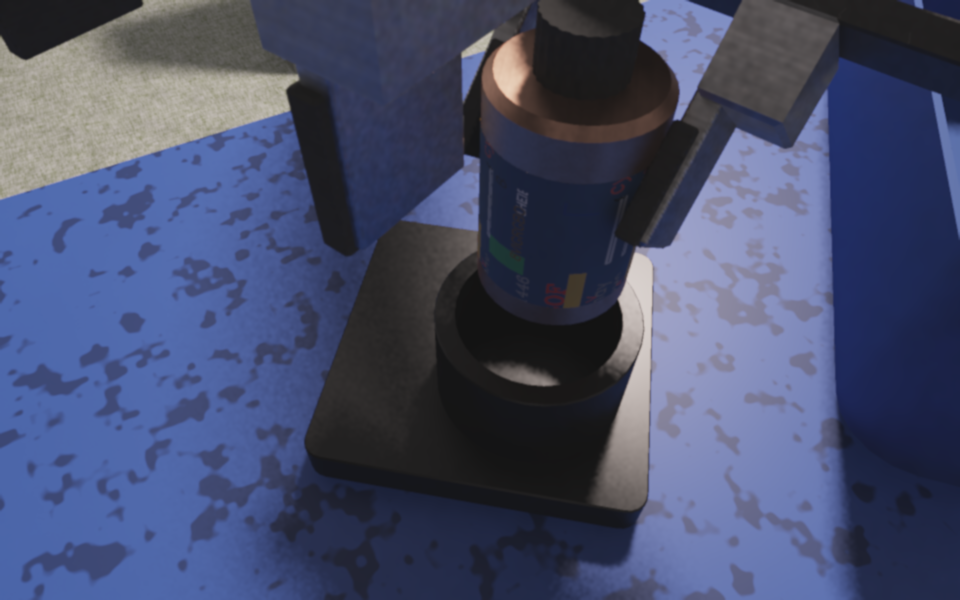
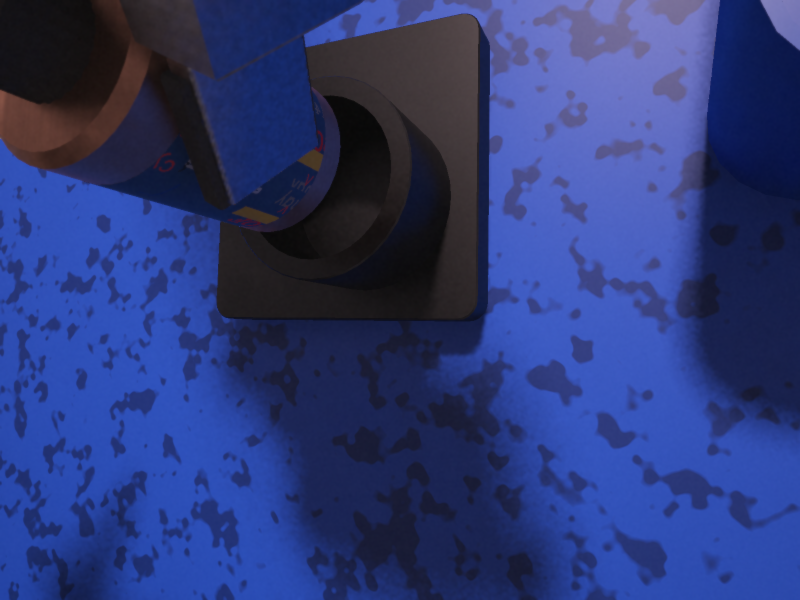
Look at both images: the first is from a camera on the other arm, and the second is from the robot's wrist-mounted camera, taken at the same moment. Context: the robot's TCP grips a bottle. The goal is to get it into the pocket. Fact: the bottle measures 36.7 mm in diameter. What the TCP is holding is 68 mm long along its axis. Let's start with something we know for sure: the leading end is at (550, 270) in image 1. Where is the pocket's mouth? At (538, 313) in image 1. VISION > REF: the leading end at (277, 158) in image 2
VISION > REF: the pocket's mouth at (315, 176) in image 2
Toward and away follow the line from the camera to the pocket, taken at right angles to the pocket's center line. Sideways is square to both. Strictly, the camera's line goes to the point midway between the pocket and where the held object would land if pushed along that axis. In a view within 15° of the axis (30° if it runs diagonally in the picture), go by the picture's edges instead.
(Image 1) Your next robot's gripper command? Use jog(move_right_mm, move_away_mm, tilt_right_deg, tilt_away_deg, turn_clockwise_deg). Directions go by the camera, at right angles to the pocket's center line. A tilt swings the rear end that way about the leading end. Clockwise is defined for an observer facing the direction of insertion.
jog(-1.5, 0.9, 0, 0, 0)
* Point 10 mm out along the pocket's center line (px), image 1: (542, 289)
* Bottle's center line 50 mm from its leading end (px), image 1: (577, 98)
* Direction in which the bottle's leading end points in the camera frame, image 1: [-0.02, 0.62, 0.78]
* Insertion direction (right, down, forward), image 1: [-0.02, 0.62, 0.78]
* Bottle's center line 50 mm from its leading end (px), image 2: (89, 63)
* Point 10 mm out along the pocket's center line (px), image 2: (294, 166)
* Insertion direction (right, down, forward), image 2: [0.39, 0.08, 0.92]
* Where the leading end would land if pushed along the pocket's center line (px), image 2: (319, 179)
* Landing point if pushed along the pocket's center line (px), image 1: (543, 316)
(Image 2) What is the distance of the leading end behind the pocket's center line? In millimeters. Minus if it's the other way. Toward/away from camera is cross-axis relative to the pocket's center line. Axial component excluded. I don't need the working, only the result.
-1.7
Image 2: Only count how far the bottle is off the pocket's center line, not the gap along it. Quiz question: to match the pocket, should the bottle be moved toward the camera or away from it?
Away from it
